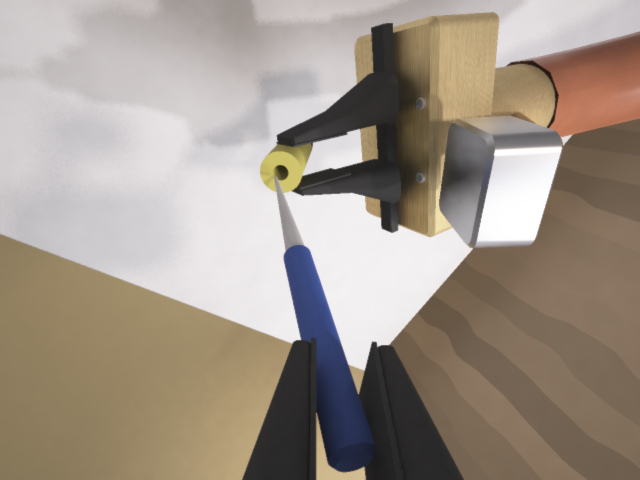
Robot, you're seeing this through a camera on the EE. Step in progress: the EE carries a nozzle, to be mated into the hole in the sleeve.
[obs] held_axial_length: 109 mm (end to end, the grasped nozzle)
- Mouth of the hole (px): (280, 172)
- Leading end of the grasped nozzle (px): (275, 177)
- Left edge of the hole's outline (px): (272, 172)
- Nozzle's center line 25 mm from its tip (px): (283, 206)
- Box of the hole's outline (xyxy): [272, 164, 288, 180]
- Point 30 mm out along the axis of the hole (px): (266, 195)
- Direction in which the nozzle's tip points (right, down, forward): [-0.21, -0.56, 0.80]
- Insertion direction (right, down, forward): [0.06, -0.44, 0.90]
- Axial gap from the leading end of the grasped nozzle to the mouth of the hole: 2.3 mm
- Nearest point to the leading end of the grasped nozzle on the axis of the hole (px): (279, 174)
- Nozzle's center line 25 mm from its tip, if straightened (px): (263, 196)
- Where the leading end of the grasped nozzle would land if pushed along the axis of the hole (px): (276, 175)
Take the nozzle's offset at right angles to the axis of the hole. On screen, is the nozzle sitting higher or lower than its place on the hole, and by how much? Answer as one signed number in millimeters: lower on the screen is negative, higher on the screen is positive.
-1.3 mm
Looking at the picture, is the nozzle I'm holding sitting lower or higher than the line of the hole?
lower
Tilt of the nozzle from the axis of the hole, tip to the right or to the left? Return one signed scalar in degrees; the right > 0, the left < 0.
-16
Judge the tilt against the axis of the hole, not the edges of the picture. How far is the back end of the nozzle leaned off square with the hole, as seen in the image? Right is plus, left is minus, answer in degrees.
16°
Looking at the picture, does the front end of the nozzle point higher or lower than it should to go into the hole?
higher
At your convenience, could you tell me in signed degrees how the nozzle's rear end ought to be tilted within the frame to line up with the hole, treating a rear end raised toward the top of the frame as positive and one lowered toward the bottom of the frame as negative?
+9°
